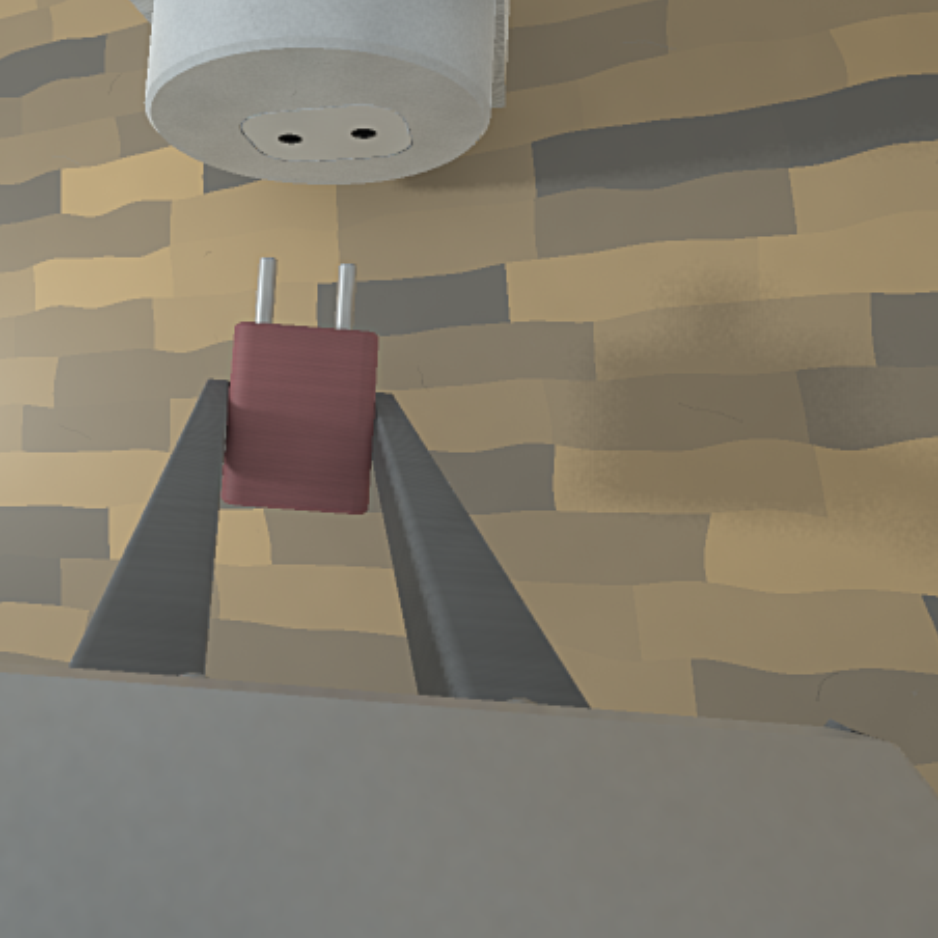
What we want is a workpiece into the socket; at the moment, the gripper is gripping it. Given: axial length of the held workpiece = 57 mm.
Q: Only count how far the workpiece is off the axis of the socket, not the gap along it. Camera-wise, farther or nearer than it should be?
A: Nearer
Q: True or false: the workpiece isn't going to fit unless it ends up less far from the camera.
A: False
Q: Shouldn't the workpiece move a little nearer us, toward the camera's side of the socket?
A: No
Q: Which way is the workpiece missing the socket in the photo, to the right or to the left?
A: It's missing it to the left.
